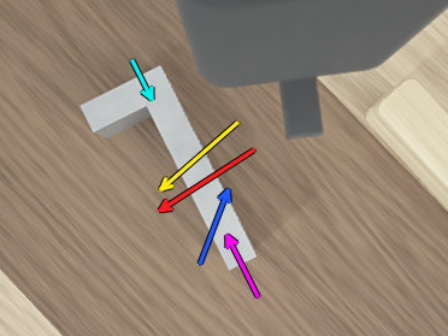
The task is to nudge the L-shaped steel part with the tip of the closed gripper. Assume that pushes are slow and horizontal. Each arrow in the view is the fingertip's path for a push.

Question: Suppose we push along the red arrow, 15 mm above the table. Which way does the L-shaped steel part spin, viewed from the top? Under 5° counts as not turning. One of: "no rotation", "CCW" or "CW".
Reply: CW
